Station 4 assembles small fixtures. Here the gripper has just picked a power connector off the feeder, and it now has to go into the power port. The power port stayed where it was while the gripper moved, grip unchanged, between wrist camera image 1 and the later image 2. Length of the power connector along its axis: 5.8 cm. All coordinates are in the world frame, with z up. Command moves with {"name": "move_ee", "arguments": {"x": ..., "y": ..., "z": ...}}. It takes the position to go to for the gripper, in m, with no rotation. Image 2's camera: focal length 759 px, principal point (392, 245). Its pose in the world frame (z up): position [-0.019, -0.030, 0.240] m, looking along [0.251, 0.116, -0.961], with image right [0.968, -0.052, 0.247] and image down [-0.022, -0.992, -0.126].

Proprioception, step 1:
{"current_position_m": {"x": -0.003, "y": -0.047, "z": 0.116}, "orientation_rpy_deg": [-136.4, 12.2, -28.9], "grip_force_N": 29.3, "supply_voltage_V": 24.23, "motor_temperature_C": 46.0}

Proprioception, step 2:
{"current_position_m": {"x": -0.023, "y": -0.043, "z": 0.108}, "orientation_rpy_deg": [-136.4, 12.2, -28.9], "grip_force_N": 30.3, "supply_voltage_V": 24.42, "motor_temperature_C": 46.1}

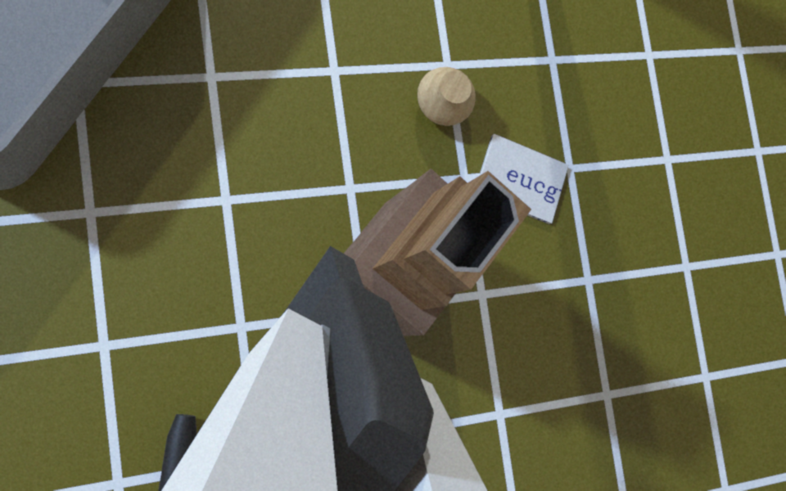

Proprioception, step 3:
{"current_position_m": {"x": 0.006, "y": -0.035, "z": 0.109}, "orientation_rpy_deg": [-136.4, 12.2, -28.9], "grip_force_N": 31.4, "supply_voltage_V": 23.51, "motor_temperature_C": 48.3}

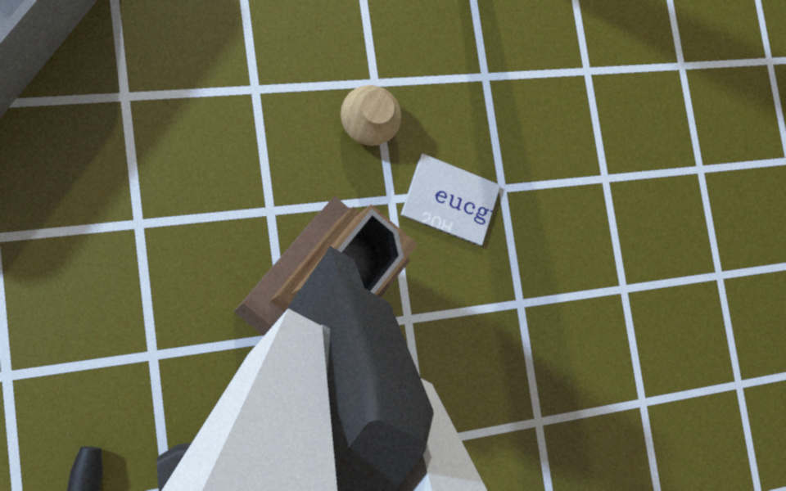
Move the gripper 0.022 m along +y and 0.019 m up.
{"name": "move_ee", "arguments": {"x": 0.006, "y": -0.013, "z": 0.128}}
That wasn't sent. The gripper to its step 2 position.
{"name": "move_ee", "arguments": {"x": -0.023, "y": -0.043, "z": 0.108}}
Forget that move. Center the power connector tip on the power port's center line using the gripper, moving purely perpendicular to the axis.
{"name": "move_ee", "arguments": {"x": 0.016, "y": -0.028, "z": 0.109}}
